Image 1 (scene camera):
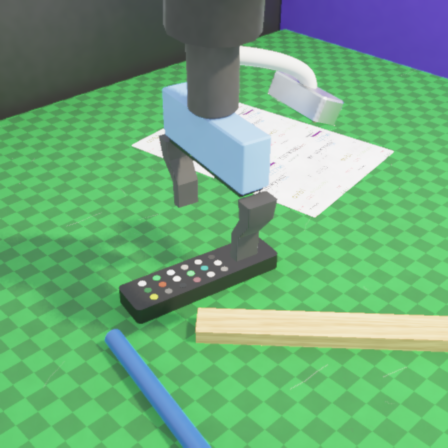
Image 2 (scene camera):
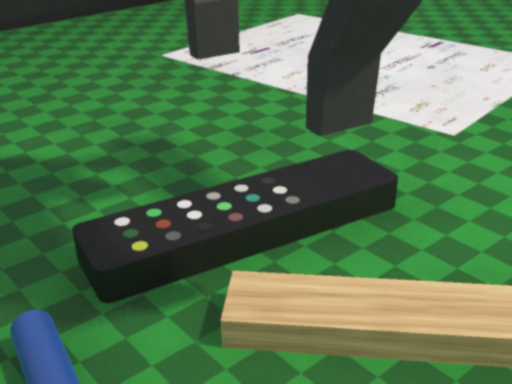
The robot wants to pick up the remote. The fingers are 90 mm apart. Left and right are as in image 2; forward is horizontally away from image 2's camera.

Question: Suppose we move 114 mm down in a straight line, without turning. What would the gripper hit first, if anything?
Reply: The remote
